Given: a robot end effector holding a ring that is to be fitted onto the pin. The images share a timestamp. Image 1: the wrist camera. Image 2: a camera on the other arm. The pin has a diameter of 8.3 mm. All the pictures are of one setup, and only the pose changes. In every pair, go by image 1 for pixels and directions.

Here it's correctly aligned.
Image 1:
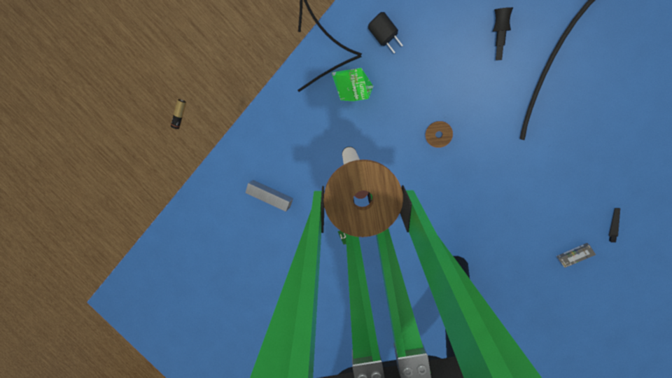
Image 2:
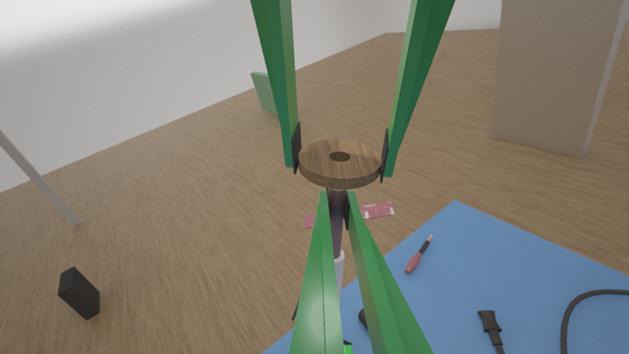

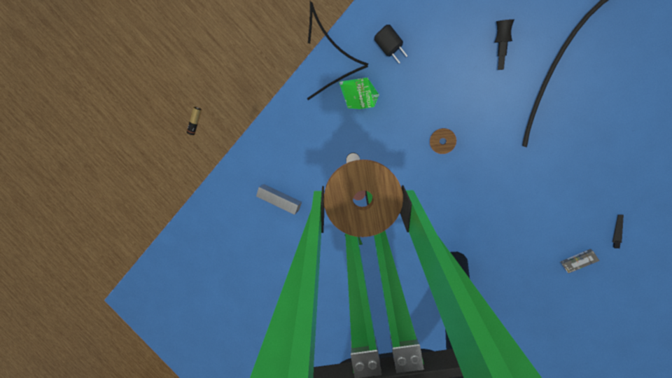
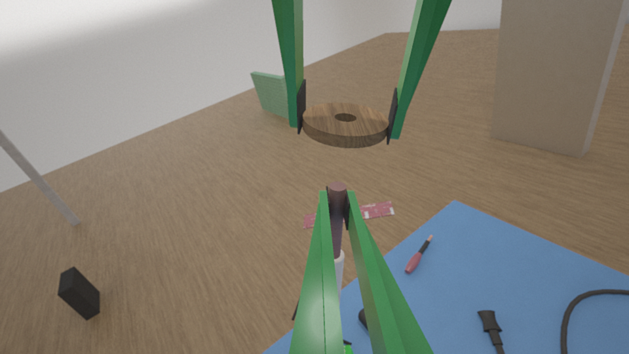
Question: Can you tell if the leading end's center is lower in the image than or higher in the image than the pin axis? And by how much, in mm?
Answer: 5.4 mm higher
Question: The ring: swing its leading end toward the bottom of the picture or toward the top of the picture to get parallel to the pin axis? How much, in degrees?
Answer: 1° down
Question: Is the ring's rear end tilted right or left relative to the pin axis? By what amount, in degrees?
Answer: 2° right
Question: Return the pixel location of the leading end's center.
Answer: (362, 197)
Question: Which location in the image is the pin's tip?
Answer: (358, 193)
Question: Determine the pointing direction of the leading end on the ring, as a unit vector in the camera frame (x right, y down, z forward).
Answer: [-0.01, -0.26, 0.97]
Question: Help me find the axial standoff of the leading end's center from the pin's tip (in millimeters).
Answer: 27.4
